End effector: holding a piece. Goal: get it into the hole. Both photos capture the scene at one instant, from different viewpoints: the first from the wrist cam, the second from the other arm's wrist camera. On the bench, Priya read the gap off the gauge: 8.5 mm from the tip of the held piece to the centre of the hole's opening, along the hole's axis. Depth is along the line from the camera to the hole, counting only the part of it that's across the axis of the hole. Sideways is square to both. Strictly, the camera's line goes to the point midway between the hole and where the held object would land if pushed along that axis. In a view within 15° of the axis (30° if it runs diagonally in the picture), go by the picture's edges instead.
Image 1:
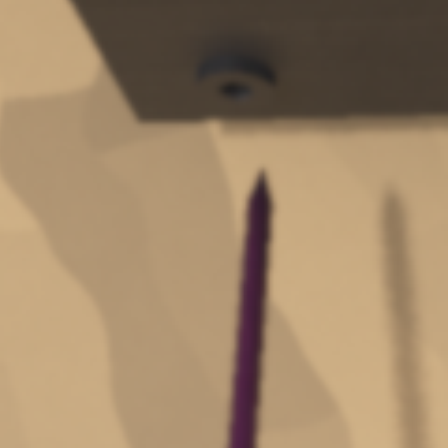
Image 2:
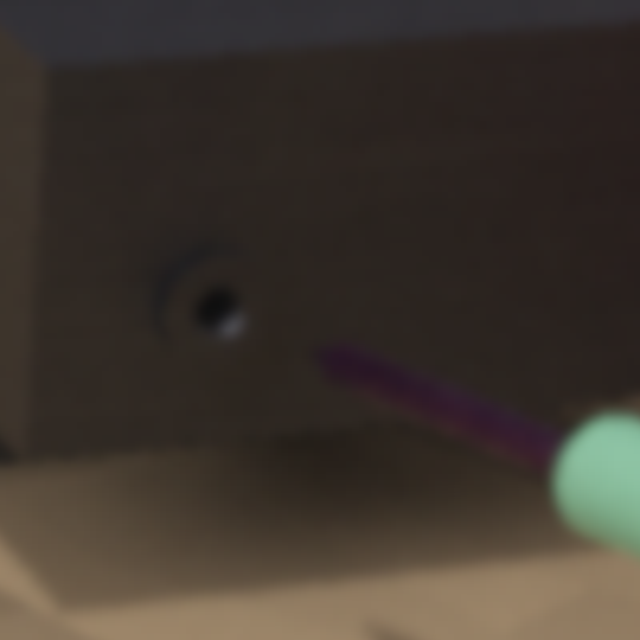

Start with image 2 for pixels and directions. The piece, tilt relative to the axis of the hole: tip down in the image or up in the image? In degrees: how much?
down, 8 deg

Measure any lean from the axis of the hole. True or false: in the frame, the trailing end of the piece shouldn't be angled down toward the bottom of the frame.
False

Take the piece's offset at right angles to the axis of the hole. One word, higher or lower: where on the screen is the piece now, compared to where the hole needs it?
higher

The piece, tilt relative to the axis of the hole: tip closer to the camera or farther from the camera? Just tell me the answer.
farther

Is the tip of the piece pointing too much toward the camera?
No

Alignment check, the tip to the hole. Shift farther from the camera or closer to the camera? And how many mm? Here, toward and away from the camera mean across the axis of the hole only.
closer, 2.1 mm

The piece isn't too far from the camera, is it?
Yes, it is.
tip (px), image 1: (262, 169)
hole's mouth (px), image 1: (235, 91)
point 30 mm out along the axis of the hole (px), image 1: (221, 382)
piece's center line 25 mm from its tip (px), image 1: (245, 399)
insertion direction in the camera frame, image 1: [0.00, -0.95, 0.31]
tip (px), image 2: (314, 352)
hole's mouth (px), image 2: (219, 311)
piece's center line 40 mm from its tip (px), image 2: (608, 477)
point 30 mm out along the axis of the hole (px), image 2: (410, 488)
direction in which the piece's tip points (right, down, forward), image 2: [-0.34, -0.28, 0.90]
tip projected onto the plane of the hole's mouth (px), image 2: (262, 305)
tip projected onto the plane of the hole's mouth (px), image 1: (265, 90)
